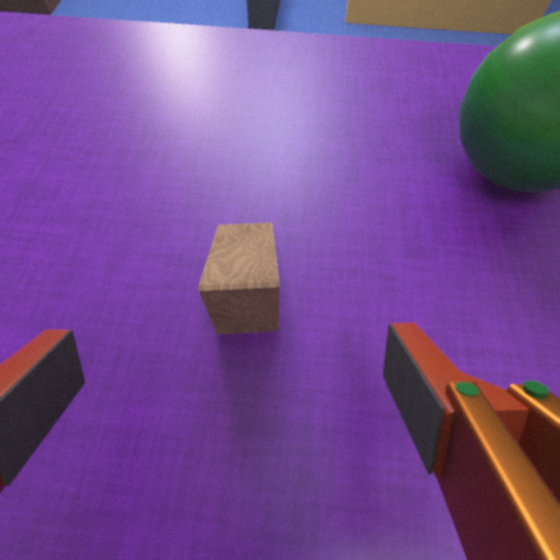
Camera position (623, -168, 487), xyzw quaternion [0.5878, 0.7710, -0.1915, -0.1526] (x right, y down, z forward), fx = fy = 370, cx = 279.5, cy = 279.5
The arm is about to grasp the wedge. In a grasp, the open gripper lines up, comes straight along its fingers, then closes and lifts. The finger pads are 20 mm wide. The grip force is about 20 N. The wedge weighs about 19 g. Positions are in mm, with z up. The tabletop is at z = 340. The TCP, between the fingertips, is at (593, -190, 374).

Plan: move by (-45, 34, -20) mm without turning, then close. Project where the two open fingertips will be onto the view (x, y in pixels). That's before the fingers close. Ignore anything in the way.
(233, 288) and (468, 284)

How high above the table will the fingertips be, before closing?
14 mm

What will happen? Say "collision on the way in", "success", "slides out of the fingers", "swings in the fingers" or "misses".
collision on the way in

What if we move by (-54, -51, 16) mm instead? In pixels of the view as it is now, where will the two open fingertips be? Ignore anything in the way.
(8, 162) and (277, 160)
